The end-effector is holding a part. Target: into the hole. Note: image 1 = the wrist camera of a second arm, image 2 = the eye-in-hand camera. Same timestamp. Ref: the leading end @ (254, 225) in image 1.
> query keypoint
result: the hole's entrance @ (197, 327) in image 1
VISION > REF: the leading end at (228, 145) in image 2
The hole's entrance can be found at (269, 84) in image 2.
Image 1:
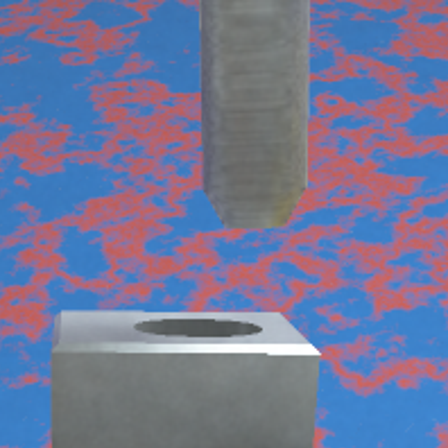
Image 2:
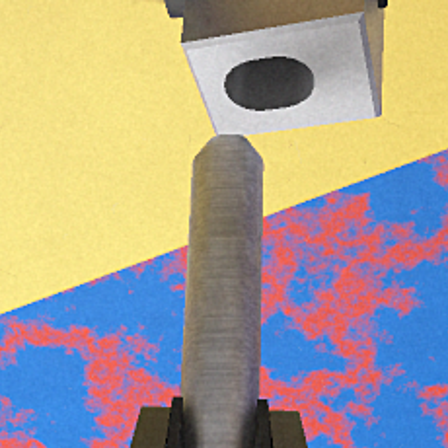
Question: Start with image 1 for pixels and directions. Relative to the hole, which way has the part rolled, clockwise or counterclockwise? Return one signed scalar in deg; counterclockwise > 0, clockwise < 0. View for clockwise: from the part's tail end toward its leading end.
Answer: -10
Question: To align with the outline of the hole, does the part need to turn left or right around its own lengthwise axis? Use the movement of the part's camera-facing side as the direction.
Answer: right
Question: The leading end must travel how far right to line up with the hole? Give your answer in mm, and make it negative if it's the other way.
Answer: -5.8
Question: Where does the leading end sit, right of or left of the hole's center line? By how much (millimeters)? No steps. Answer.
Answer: right, 5.8 mm
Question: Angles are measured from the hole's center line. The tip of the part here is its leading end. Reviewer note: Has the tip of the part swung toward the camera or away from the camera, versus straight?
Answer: The tip has swung 3° away from the camera.
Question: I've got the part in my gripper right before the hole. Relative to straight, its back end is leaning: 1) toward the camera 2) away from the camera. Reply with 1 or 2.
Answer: 1
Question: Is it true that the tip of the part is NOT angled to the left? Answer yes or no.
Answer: yes
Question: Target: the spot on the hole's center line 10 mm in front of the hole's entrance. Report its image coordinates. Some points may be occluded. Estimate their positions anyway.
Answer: (201, 236)
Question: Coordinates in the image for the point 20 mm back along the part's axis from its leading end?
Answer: (254, 27)
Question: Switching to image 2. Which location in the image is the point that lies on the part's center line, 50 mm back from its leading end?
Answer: (218, 422)
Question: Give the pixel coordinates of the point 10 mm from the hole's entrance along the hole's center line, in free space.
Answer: (265, 134)
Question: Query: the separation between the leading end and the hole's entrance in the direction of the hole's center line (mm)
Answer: 11.3 mm
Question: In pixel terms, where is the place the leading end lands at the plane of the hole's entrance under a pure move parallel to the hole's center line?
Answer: (233, 89)
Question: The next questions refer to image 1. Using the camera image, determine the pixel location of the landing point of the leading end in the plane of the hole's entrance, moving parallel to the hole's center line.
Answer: (249, 328)
